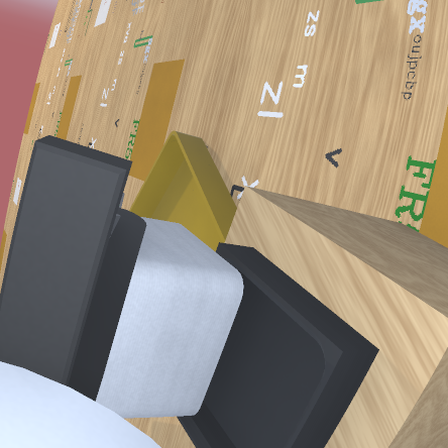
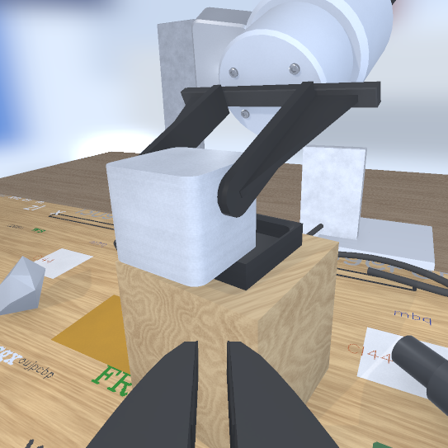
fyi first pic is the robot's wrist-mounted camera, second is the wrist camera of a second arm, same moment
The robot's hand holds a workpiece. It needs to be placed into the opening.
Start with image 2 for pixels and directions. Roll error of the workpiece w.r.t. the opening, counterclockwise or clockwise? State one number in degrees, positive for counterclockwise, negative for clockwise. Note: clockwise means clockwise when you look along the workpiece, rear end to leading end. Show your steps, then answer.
Across its leading end, its midline runs from (151, 240) to (233, 263)
Matched to the opening, that would run from (152, 239) to (231, 265)
So it's rolled about 3° counterclockwise
Answer: 3
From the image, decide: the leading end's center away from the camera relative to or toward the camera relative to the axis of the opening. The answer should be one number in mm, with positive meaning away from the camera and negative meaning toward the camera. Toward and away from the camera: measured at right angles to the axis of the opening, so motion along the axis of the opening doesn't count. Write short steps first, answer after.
Image 2: leading end at (188, 251), opening at (230, 229)
Image 1: leading end at (183, 315), opening at (232, 379)
Let g be the gap along the axis, d the offset away from image 2's camera, and s the offset to the right in image 2
s ≈ -19.2 mm
In image 2 it looks -9.0 mm out along the axis: 0.92 g + 0.38 d + 0.02 s = -9.0
In image 1 it looks 13.7 mm out along the axis: 0.81 g - 0.59 d - 0.01 s = 13.7
Solving: g = 0.1 mm, d = -22.8 mm
Answer: -22.8
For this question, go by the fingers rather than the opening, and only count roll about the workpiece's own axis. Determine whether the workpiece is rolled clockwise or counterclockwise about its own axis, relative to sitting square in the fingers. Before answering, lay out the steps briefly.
Across its leading end, its midline runs from (151, 240) to (233, 263)
Square in the fingers, that would run from (152, 239) to (231, 265)
So it's rolled about 3° counterclockwise
Answer: Counterclockwise
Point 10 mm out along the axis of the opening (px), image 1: (198, 380)
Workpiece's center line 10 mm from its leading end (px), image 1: (152, 313)
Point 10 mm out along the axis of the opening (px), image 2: (229, 209)
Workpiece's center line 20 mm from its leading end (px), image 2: (186, 206)
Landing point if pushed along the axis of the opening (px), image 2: (188, 251)
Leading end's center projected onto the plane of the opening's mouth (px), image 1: (183, 315)
